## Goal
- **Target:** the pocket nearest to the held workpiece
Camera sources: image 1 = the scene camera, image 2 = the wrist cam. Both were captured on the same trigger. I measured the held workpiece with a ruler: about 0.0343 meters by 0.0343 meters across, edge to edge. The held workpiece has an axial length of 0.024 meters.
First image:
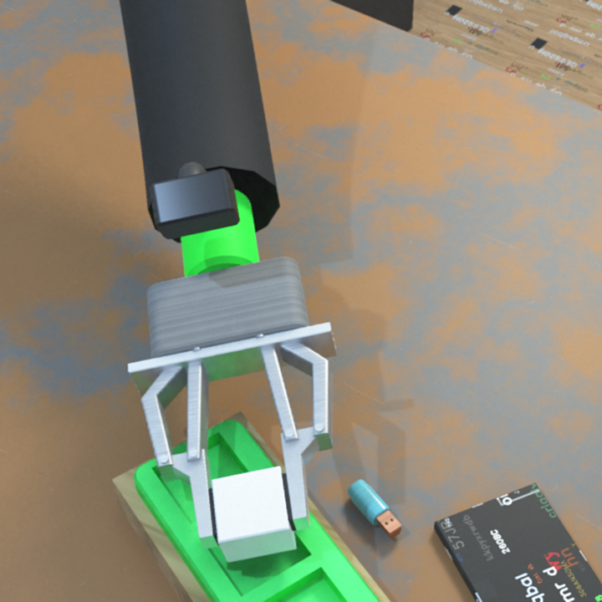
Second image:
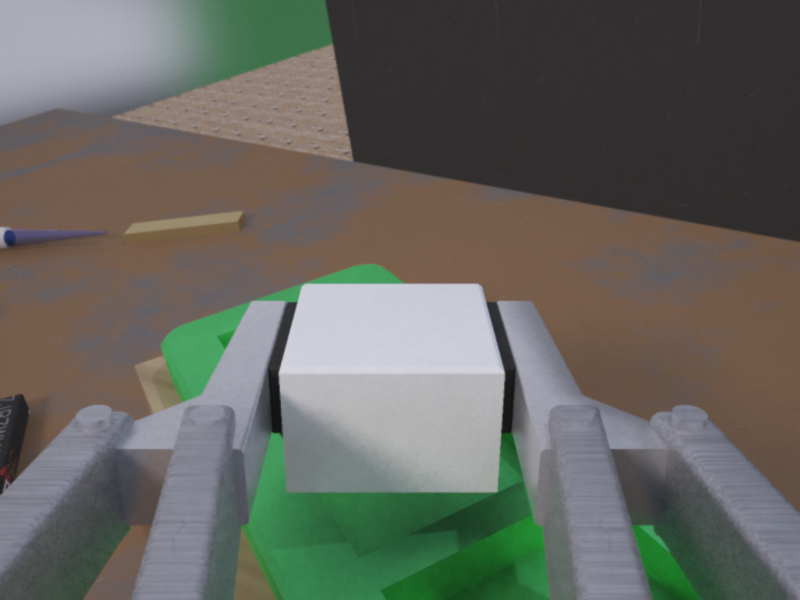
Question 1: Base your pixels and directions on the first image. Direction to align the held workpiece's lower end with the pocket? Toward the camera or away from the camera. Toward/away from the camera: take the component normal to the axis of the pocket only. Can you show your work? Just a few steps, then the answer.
The first image: lower end at [258, 525], pocket at [254, 544]
The second image: lower end at [391, 437], pocket at [411, 445]
Let g be the gap along the axis, d the offset away from the first image's camera, and s the offset to the right in the first image
s ≈ 2.8 mm
In the first image it looks 9.5 mm out along the axis: 0.52 g + 0.86 d = 9.5
In the second image it looks 2.0 mm out along the axis: 0.79 g - 0.62 d + 0.06 s = 2.0
Solving: g = 7.5 mm, d = 6.5 mm
So: toward

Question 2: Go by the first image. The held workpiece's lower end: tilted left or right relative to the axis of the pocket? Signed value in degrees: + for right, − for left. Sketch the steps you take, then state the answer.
Lower end at [258, 525]
20 mm back along its center line: [250, 506]
If it were straight, that would be at [256, 502]
The difference has a component of 5.9 px left
At about 2.07 px/mm, that's 5.9 / 2.07 = 2.9 mm
Its back end leans asin(2.9 / 20) = 8° that way, so its lower end points right
So: 8

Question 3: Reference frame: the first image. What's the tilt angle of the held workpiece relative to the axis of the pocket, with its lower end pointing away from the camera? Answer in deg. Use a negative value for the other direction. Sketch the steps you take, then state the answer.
Lower end at [258, 525]
20 mm back along its center line: [250, 506]
If it were straight, that would be at [256, 502]
The difference has a component of 2.9 px toward the camera
At about 1.76 px/mm, that's 2.9 / 1.76 = 1.6 mm
Its back end leans asin(1.6 / 20) = 5° that way, so its lower end points away from the camera
So: 5

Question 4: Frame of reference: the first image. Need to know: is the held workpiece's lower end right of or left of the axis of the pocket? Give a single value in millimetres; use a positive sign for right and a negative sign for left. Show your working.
Lower end at [258, 525], pocket at [254, 544]
Gap along the axis ≈ 7.5 mm
Pushed straight in, it lands at [259, 533]
Its miss has a component of 5.5 px right
Scale that way ≈ 2.01 px/mm
Offset = 5.5 / 2.01 = 2.7 mm
So: 2.7

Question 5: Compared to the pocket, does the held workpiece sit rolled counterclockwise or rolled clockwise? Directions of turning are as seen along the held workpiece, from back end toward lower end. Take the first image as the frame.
clockwise

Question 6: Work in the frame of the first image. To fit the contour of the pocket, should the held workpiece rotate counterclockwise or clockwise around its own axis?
counterclockwise
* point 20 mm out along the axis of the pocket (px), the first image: [252, 523]
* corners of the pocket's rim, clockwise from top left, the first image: [198, 535], [267, 496], [312, 554], [241, 596]
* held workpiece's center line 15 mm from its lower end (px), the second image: [391, 364]
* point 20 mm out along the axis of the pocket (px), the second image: [397, 359]
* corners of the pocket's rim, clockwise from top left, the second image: [278, 432], [450, 362], [563, 460], [359, 558]
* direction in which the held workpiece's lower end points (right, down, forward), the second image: [0.00, 0.92, 0.39]
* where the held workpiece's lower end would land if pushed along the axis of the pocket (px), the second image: [397, 469]
